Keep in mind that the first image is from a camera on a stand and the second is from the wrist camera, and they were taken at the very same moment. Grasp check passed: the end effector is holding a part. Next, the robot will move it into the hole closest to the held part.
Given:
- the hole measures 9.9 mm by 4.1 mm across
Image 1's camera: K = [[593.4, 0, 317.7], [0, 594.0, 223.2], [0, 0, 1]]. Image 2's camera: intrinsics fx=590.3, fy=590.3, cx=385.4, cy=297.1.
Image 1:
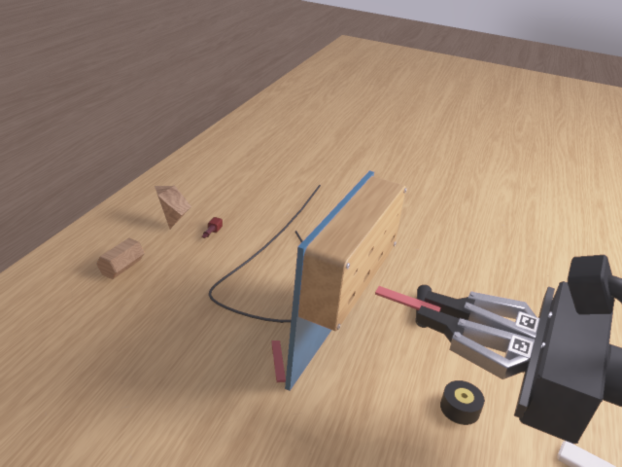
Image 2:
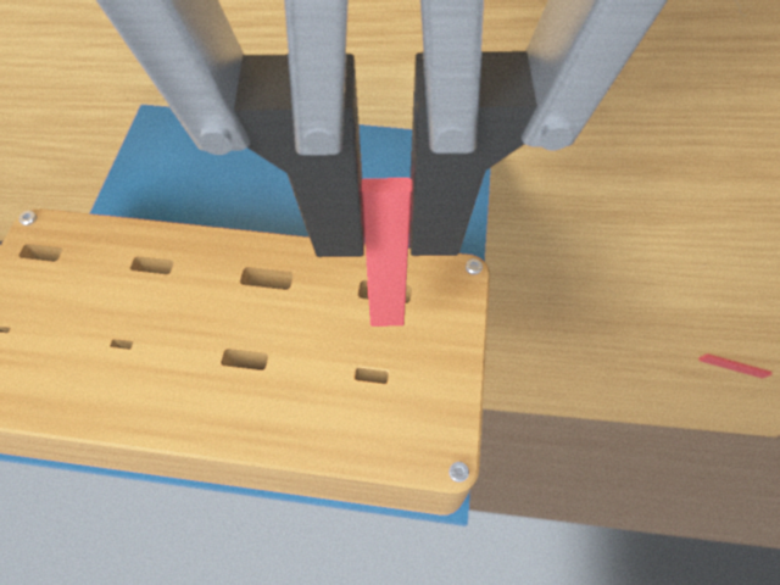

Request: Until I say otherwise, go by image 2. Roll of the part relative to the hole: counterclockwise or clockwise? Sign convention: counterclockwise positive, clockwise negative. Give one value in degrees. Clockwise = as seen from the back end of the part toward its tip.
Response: 8.2
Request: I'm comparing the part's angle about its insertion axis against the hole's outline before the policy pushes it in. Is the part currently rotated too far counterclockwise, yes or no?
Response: Yes.
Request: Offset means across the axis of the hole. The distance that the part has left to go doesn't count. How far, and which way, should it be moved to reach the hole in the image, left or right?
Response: 5.0 mm left
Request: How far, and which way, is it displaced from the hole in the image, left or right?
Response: 5.0 mm right
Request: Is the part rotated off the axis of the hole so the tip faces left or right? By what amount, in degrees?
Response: left, 0.3°
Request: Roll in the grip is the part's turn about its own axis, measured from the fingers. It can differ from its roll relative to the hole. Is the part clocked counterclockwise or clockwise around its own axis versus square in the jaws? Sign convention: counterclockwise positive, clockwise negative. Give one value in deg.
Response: 0.0
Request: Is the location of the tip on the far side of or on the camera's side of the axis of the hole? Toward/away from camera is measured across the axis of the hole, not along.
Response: far side
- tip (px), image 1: (376, 290)
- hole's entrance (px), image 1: (355, 272)
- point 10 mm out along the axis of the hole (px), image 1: (366, 276)
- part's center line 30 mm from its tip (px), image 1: (410, 301)
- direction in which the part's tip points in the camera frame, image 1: [-0.90, -0.30, 0.32]
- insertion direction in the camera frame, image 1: [-0.90, -0.30, 0.31]
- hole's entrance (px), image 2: (371, 375)
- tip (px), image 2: (387, 320)
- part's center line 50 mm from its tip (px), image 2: (386, 202)
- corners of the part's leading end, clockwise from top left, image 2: (370, 315), (404, 315), (404, 326), (370, 326)
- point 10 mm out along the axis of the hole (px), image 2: (370, 361)
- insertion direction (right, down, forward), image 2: [0.01, 0.49, 0.87]
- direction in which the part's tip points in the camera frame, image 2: [0.00, 0.49, 0.87]
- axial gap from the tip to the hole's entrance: 22.4 mm
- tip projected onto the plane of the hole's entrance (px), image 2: (387, 354)
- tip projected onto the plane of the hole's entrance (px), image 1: (352, 281)
